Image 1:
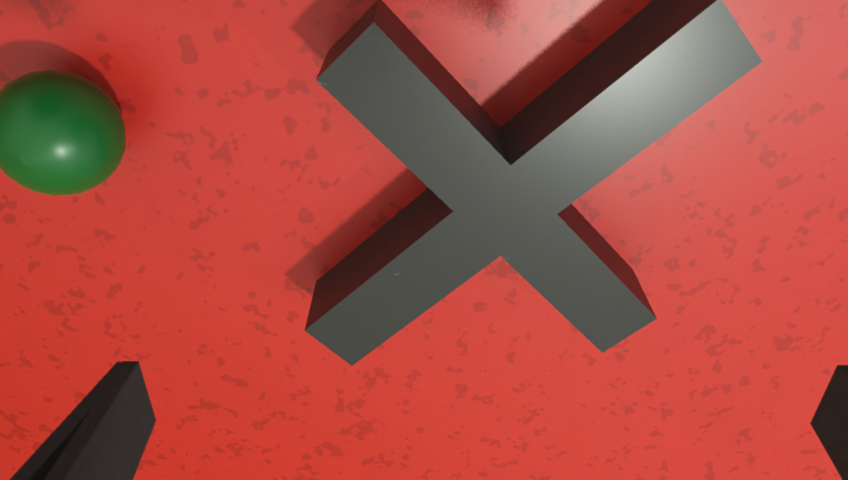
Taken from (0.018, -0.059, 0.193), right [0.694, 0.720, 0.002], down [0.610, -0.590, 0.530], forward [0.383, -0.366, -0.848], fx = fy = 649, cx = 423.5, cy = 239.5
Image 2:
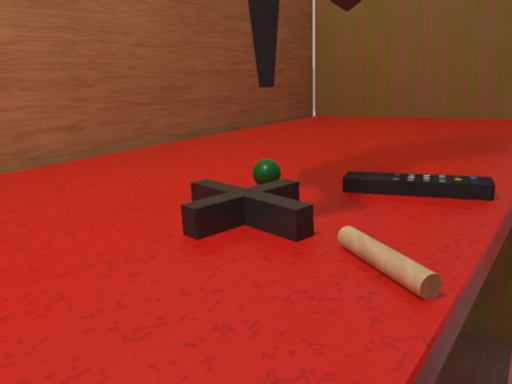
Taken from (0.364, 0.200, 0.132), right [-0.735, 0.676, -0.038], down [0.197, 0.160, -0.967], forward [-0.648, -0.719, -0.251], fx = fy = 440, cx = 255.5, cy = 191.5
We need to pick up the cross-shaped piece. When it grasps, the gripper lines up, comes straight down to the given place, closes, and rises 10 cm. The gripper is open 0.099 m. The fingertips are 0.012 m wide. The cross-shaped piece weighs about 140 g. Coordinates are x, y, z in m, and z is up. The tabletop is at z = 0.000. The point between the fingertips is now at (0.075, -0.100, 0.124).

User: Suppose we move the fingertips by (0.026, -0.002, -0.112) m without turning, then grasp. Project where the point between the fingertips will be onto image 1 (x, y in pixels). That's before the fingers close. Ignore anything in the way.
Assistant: (507, 175)

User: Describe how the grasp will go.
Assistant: It's held firmly, and lifts cleanly.

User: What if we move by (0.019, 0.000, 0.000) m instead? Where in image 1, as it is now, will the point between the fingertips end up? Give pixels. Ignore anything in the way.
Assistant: (565, 455)

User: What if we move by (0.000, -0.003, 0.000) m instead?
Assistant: (473, 402)
